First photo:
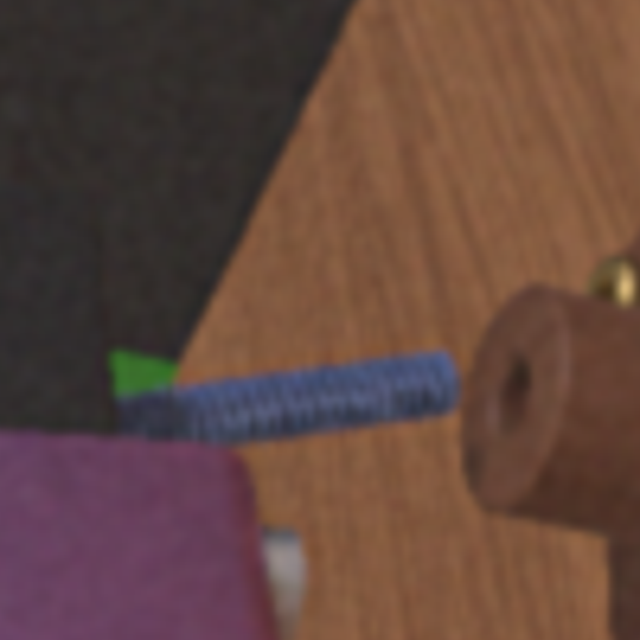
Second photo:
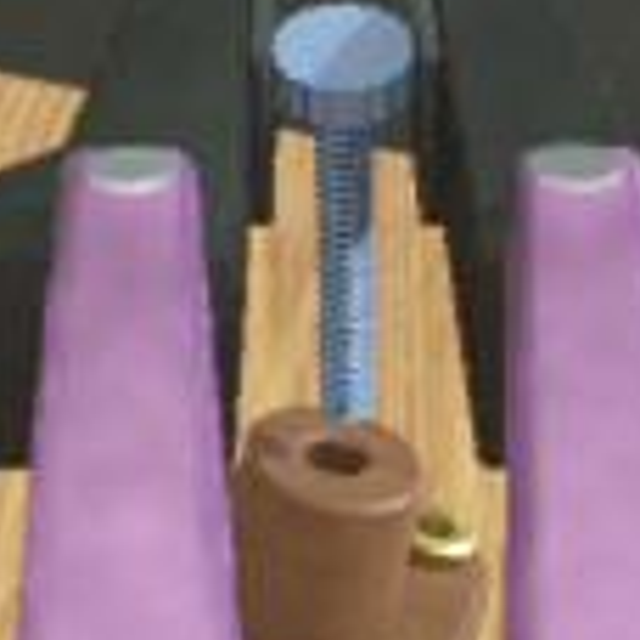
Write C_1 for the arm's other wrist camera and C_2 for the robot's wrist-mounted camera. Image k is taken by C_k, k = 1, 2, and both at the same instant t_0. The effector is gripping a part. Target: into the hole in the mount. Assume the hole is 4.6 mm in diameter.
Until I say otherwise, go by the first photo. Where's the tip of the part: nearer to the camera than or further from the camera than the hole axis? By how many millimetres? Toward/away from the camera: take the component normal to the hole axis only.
nearer, 0.1 mm
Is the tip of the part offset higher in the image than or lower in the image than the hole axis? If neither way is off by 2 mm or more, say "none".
none
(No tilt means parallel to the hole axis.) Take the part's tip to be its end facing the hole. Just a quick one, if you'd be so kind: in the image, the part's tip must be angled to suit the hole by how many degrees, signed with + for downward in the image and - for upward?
+18°
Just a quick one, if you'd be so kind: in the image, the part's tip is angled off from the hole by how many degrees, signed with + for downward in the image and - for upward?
-18°
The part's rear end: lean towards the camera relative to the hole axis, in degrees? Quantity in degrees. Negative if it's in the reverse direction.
6
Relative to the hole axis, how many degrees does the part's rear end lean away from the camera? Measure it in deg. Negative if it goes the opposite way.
-6
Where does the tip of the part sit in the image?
(445, 383)
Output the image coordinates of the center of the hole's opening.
(507, 396)
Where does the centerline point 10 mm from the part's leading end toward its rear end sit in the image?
(286, 405)
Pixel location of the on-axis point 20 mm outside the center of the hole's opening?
(183, 322)
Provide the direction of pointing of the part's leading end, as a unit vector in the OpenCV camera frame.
[0.96, -0.13, 0.24]
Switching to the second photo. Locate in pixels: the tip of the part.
(345, 405)
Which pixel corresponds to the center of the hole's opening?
(335, 453)
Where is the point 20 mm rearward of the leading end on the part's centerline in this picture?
(344, 190)
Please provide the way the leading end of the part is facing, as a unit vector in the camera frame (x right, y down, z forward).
[0.03, 0.87, 0.50]
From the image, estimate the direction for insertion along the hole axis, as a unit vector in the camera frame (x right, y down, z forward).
[-0.17, 0.95, 0.25]
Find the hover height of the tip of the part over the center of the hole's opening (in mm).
4.0 mm
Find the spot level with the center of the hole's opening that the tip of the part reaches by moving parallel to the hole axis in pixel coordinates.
(335, 454)
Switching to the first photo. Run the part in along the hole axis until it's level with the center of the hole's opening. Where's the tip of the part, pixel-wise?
(508, 397)
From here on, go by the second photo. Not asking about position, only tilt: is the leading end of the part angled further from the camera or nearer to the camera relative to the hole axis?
further
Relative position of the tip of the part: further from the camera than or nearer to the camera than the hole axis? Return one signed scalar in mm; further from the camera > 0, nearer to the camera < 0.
-0.1
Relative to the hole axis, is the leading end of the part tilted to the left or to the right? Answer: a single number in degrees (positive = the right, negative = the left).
9
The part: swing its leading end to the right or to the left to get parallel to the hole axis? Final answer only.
left
